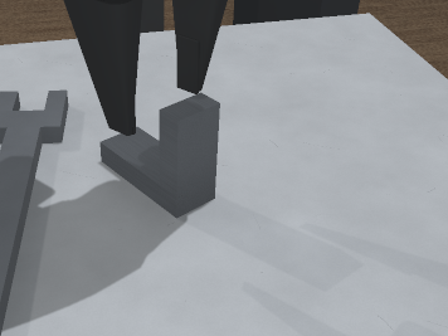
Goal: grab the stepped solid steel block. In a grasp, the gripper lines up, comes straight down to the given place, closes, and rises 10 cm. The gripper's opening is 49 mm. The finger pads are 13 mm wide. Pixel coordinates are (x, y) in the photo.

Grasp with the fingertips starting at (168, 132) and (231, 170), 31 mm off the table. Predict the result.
It's held firmly, and lifts cleanly.
